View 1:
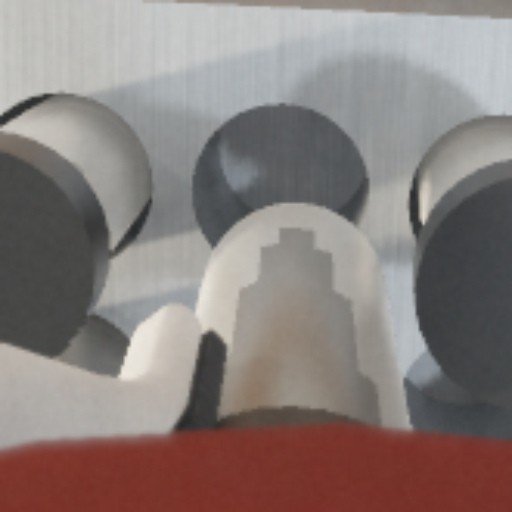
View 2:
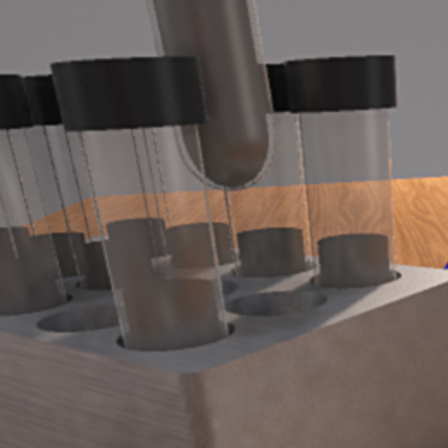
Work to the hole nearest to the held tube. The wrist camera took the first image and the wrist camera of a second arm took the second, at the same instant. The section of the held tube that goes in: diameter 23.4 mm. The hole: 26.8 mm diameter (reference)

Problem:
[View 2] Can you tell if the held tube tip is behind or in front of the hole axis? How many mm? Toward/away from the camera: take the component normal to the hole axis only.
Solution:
1.2 mm behind

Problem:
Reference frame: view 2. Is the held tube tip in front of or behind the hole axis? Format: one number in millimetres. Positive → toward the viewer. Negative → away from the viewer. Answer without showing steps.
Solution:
-1.2

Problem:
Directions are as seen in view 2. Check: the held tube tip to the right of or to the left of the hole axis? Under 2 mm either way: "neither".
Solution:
Left

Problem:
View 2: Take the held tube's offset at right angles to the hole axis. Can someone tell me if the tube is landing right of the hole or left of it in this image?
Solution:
It's landing left of it.

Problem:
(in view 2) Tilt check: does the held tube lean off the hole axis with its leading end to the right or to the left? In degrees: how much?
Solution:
3.5° right

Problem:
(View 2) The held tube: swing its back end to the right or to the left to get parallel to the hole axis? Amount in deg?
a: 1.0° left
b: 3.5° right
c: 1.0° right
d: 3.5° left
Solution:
b
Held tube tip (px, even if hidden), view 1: (295, 270)
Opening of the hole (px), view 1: (280, 194)
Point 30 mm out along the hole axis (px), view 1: (267, 236)
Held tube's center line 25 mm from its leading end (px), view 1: (293, 330)
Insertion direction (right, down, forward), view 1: [0.02, -0.29, 0.96]
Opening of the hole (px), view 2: (275, 302)
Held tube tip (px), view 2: (236, 190)
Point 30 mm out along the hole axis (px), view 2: (260, 175)
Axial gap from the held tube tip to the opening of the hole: 27.2 mm
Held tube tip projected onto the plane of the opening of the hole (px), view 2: (252, 303)
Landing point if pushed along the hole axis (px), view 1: (303, 228)
